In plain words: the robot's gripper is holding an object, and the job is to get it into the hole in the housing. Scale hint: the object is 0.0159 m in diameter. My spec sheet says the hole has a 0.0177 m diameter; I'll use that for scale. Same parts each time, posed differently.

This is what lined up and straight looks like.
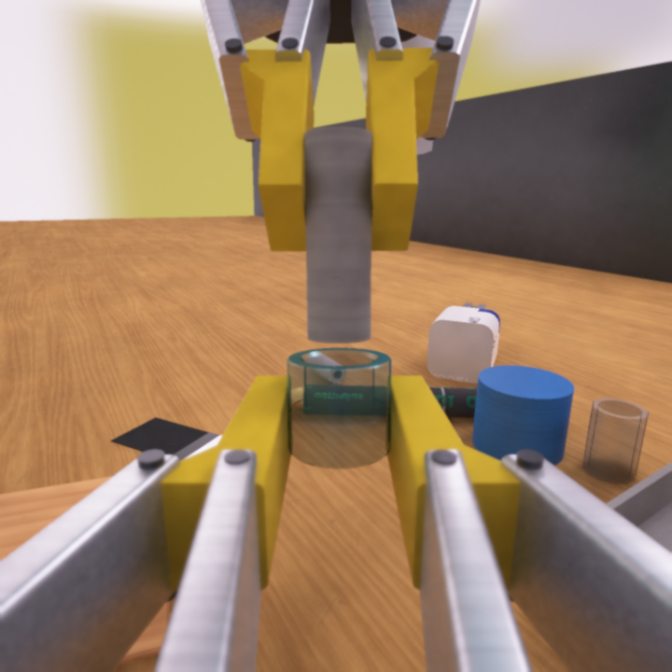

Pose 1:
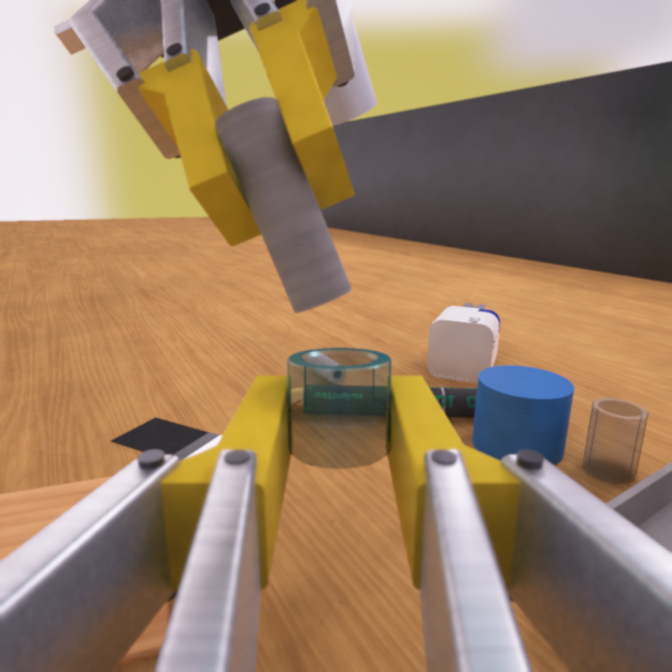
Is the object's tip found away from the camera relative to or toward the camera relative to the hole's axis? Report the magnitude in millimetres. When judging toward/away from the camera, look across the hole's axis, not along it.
3.8 mm away

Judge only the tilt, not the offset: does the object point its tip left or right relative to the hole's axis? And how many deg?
21.8 degrees right

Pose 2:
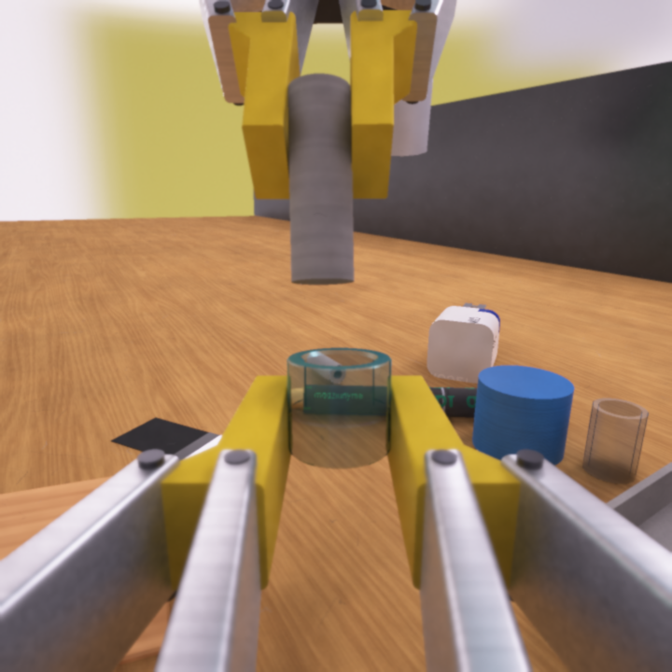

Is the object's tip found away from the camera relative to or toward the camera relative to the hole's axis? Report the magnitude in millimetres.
3.0 mm away

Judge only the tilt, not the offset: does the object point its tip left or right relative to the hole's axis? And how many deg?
0.7 degrees right

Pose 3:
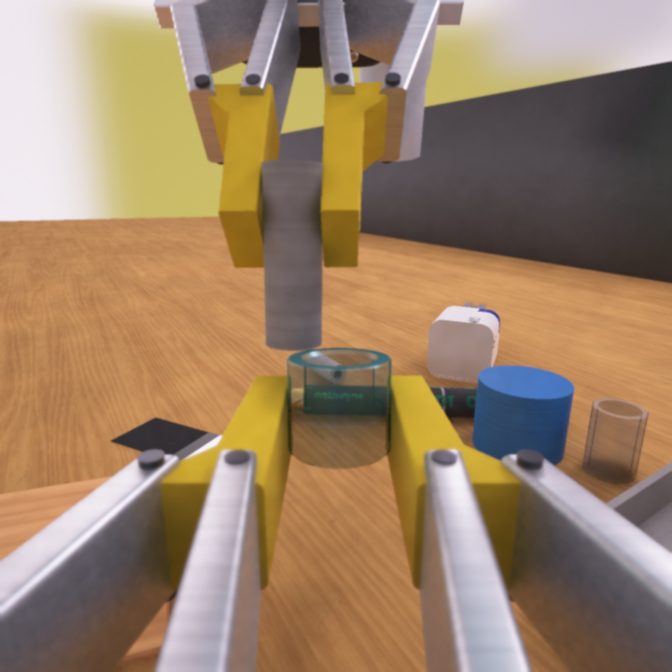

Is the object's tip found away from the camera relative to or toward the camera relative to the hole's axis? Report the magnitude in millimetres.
16.3 mm away

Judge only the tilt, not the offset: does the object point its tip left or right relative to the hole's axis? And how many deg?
0.7 degrees left

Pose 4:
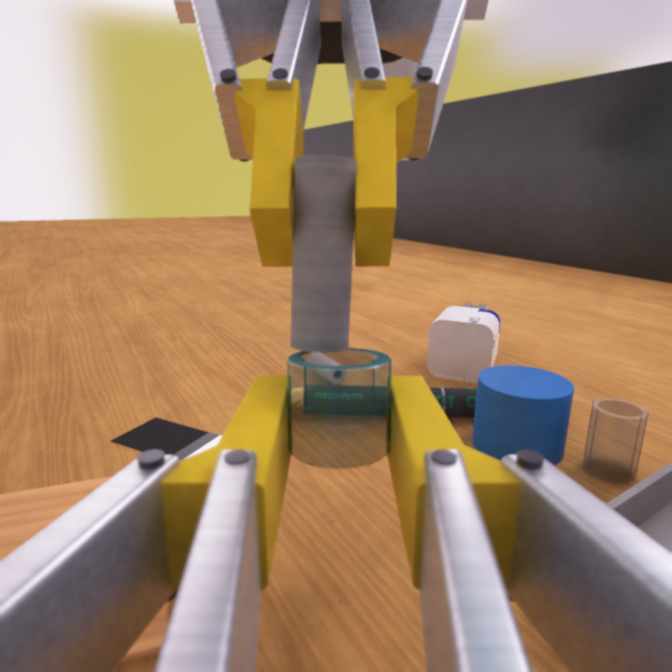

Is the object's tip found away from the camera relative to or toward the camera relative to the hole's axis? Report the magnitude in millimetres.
10.4 mm away

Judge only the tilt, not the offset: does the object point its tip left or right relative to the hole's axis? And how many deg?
2.6 degrees left

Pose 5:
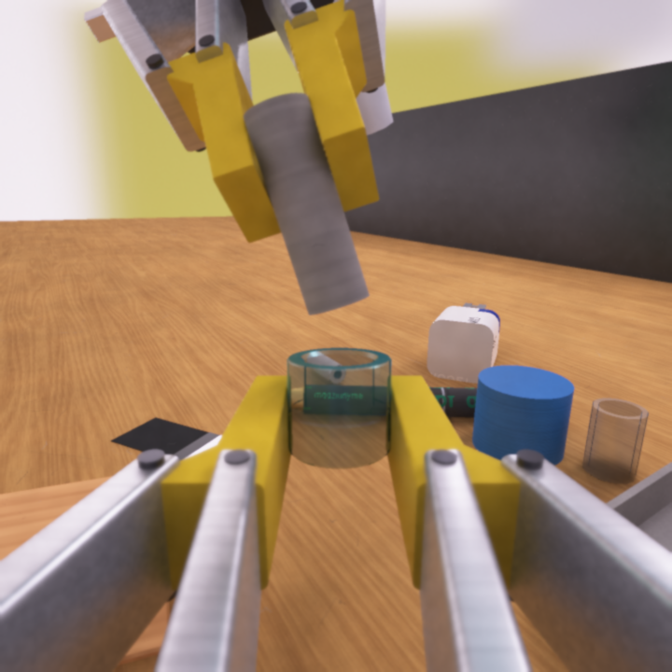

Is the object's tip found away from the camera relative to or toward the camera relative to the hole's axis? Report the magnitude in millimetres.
0.1 mm away

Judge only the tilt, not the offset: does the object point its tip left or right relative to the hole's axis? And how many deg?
17.5 degrees right

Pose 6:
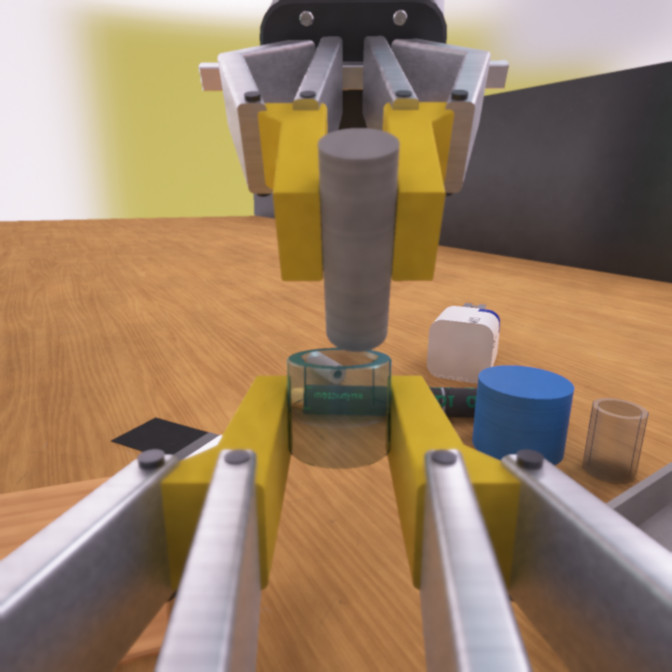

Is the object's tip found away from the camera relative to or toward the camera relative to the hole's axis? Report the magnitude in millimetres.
3.9 mm away

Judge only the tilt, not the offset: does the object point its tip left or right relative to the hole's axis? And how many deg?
0.2 degrees right

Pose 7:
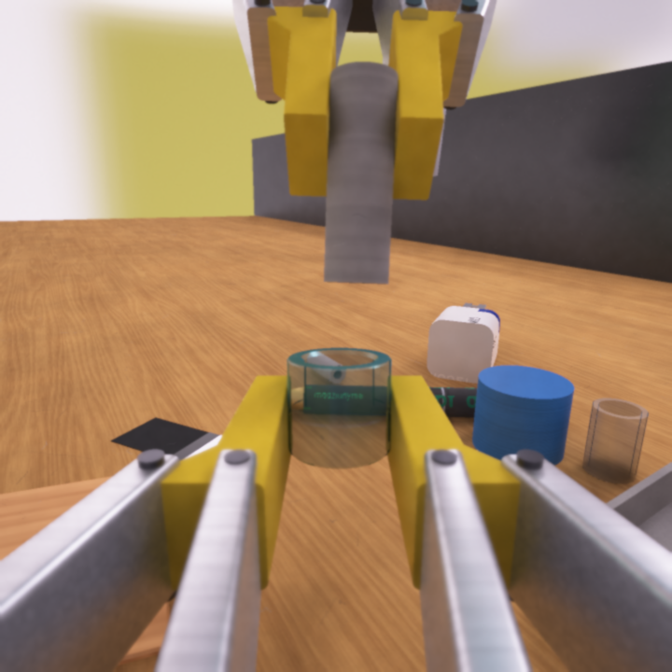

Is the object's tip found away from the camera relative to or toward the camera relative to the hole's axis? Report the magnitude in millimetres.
0.7 mm toward

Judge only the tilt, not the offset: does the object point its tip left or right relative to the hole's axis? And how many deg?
2.2 degrees left
